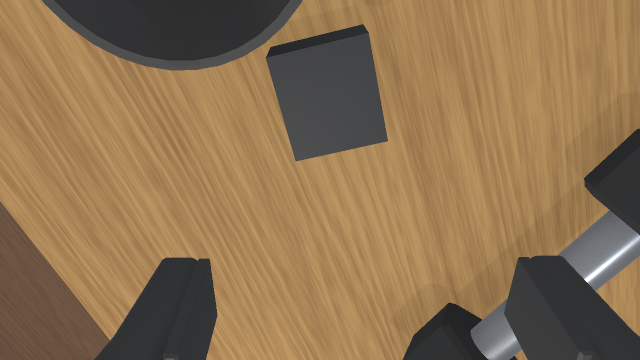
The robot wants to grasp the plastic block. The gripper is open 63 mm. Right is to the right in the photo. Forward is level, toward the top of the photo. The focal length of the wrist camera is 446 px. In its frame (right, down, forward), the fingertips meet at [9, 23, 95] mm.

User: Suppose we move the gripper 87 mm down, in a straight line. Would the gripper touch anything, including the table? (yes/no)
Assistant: no
